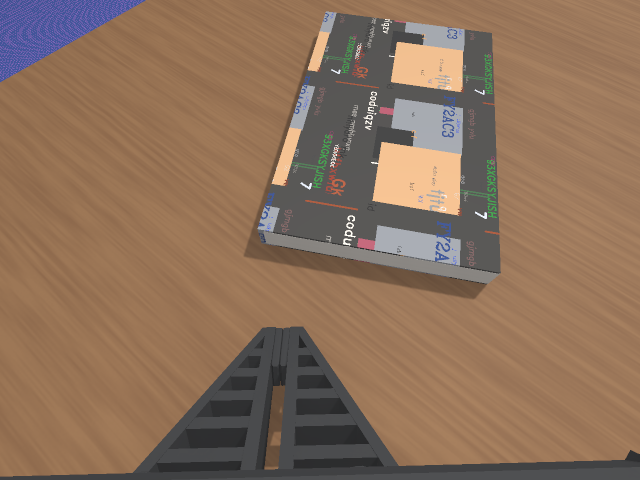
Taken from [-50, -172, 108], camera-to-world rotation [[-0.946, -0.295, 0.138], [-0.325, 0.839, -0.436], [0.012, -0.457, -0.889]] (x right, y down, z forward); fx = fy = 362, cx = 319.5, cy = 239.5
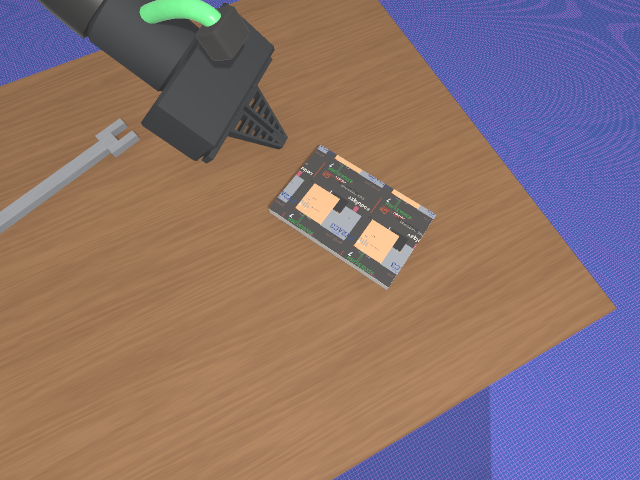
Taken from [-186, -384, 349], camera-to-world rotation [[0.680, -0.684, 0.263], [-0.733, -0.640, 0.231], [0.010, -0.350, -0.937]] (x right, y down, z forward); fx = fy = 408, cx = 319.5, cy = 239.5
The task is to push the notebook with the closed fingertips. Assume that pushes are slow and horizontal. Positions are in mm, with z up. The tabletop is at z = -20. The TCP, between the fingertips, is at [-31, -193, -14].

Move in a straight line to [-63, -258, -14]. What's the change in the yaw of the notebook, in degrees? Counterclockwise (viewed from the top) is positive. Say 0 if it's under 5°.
14

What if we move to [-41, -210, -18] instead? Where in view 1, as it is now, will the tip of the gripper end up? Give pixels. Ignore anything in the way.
[328, 304]
